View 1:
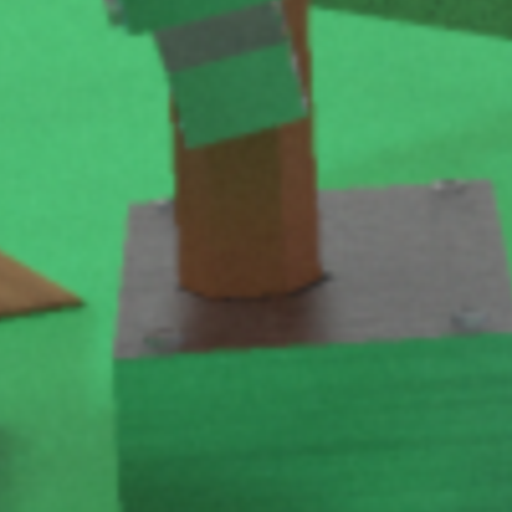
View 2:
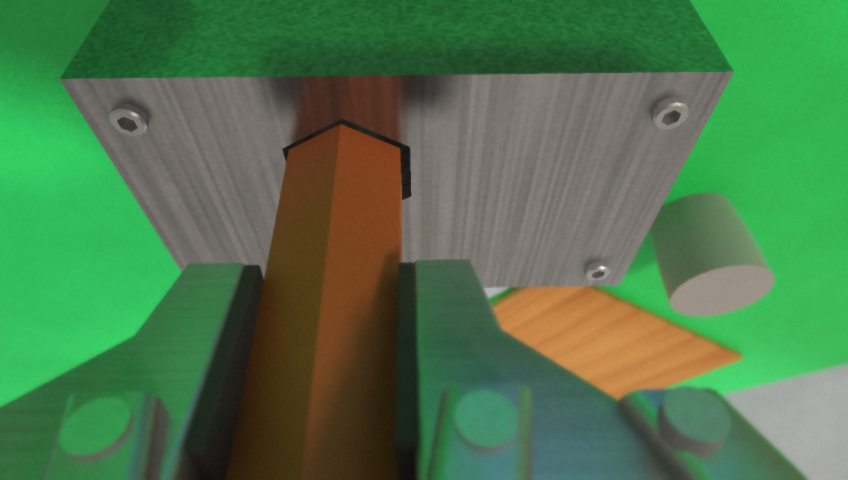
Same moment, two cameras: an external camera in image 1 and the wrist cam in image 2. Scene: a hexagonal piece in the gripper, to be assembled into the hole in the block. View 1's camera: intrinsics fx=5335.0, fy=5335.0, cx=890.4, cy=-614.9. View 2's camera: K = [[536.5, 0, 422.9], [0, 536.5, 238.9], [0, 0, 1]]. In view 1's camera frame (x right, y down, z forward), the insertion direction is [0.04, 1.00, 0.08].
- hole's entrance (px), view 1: (254, 281)
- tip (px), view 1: (250, 281)
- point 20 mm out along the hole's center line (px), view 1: (246, 110)
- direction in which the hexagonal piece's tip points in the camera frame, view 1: [0.04, 1.00, 0.08]
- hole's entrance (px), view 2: (350, 173)
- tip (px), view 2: (348, 171)
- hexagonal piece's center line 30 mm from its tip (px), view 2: (328, 387)
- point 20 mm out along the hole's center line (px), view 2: (339, 302)
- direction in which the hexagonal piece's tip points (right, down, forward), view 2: [-0.02, -0.79, 0.61]
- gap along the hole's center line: 0 mm
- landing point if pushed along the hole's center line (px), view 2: (348, 171)
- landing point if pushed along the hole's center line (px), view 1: (250, 282)
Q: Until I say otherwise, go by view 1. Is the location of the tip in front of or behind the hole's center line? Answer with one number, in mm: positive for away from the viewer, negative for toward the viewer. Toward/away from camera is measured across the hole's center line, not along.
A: 0
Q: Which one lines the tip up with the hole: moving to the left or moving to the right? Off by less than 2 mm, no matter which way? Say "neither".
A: neither
